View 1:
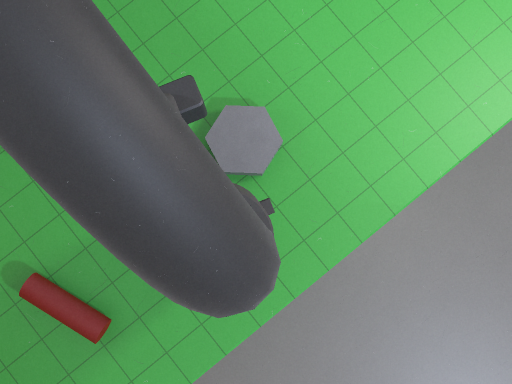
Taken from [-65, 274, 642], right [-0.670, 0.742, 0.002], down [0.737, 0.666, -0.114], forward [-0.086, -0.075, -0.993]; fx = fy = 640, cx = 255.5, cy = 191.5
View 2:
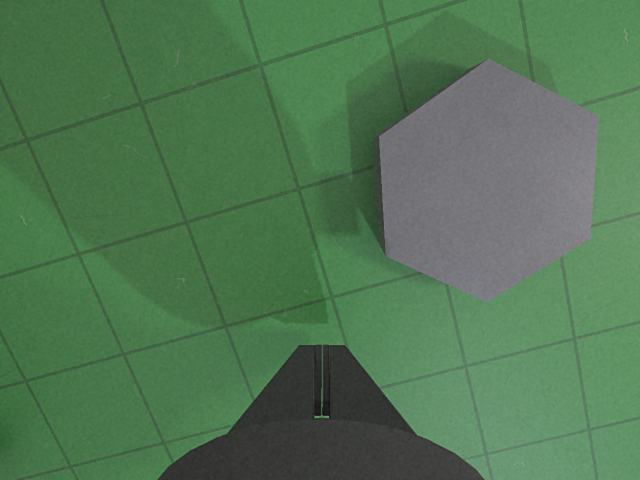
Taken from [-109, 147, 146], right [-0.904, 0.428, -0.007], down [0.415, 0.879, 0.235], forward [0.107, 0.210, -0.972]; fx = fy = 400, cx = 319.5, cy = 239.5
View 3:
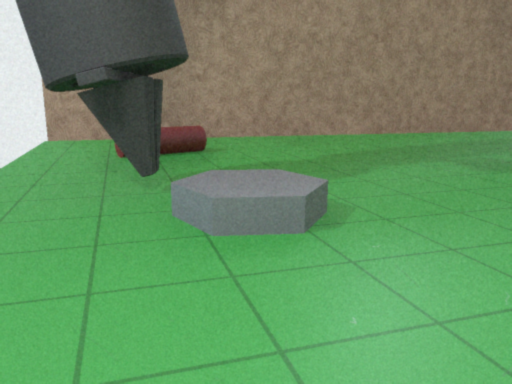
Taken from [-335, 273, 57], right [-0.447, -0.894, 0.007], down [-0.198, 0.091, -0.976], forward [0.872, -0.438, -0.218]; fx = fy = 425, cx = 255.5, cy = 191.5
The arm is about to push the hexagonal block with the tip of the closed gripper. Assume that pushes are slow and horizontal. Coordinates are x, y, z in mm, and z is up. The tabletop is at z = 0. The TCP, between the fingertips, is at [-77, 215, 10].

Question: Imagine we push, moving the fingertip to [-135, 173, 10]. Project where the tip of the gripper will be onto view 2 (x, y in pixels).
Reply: [424, 182]

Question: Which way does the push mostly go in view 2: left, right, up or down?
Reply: up

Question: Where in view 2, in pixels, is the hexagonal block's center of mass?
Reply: [478, 186]

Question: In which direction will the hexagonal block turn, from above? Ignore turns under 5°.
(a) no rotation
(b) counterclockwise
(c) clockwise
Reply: c

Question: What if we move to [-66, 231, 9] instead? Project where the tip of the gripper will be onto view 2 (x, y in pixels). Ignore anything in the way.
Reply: [315, 393]
